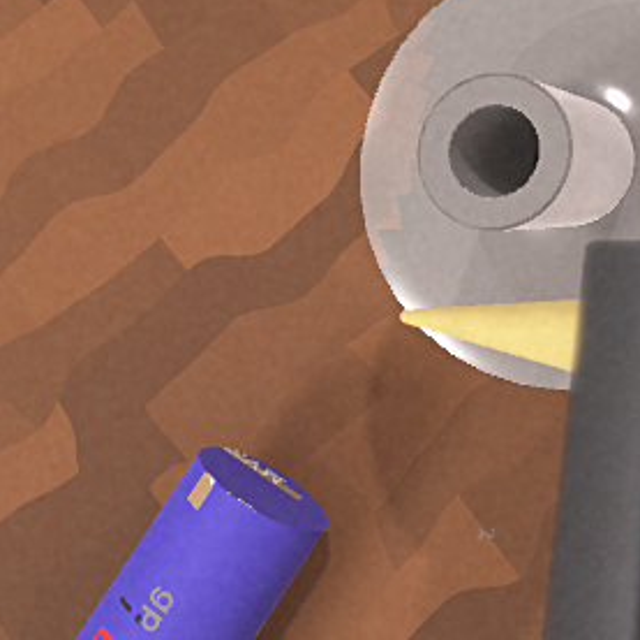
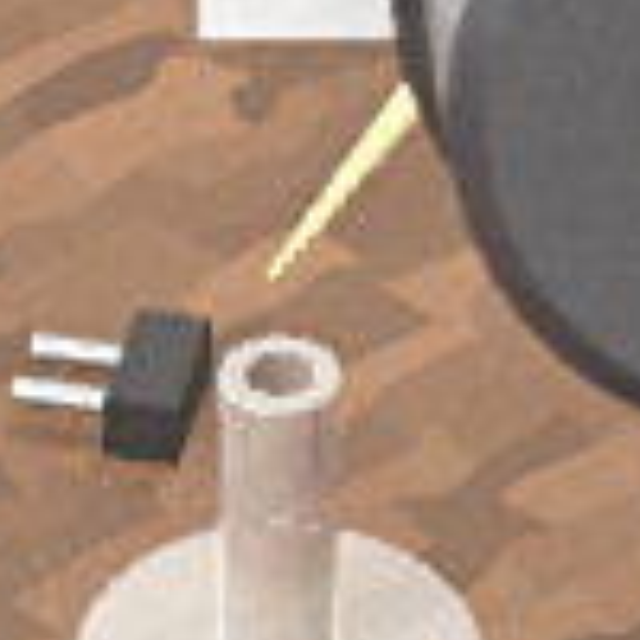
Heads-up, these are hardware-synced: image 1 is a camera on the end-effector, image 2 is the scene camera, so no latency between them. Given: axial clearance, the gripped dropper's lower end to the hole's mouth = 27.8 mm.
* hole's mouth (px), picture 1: (494, 150)
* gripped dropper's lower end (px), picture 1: (406, 316)
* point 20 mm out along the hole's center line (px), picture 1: (448, 144)
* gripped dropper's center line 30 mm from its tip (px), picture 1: (540, 331)
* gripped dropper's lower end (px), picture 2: (272, 275)
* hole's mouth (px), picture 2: (280, 373)
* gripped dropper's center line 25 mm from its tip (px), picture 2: (383, 138)
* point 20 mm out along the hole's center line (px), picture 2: (280, 252)
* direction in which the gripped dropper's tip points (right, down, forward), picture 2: [-0.55, 0.67, 0.50]
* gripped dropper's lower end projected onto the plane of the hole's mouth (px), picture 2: (272, 446)
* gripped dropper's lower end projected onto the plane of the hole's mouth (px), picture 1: (478, 299)

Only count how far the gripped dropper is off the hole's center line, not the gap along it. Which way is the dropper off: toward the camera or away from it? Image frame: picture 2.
Toward the camera, 15 mm.

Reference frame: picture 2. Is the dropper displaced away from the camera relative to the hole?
No

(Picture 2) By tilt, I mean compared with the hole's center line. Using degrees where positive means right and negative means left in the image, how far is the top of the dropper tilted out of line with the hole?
33°

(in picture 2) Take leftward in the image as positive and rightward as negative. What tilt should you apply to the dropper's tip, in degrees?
-33°
